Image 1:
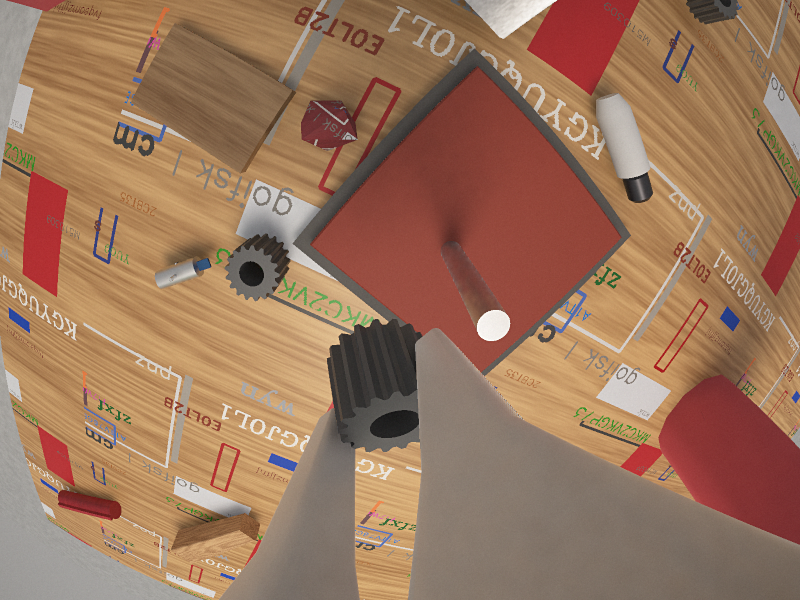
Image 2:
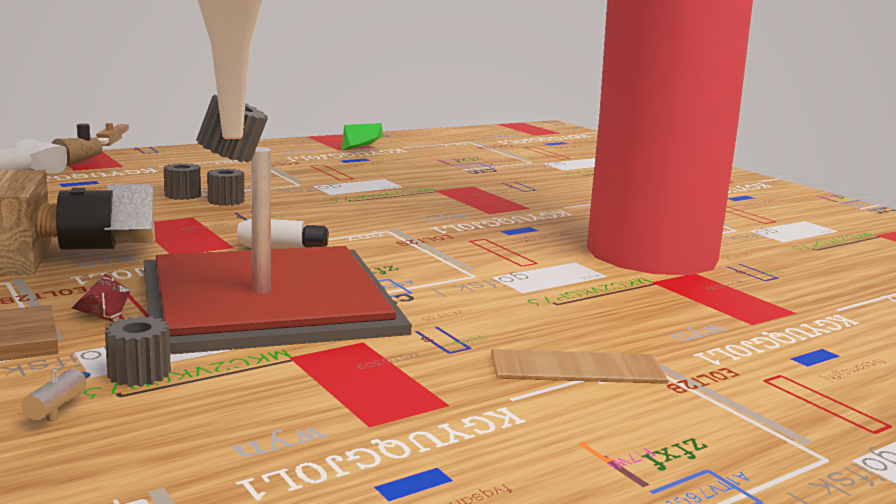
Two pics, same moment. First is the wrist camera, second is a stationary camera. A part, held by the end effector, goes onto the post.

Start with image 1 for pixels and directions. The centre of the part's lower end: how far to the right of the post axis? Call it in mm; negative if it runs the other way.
-29.6

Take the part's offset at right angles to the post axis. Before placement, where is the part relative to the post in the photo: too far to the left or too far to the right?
It's too far to the left.

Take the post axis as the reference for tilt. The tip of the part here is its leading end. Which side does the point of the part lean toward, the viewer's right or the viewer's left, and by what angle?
The viewer's left, 7°

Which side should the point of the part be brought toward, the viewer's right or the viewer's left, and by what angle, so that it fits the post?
The viewer's right, 7°

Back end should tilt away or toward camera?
toward

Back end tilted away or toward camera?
away

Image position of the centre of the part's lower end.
(376, 355)

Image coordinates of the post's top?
(493, 325)

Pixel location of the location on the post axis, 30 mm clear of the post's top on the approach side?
(533, 398)

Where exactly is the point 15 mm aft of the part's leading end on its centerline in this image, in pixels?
(390, 406)

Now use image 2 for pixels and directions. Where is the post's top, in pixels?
(260, 149)

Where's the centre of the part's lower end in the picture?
(223, 150)

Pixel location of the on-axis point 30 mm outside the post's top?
(260, 81)

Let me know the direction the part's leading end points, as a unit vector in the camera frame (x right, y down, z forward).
[-0.41, 0.88, 0.25]

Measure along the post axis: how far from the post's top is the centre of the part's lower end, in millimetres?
5.0 mm

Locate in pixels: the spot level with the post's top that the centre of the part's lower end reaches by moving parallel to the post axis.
(224, 161)

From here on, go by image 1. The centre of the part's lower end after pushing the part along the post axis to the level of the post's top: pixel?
(376, 344)

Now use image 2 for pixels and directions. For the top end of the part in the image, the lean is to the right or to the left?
right

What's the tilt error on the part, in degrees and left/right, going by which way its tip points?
21° left
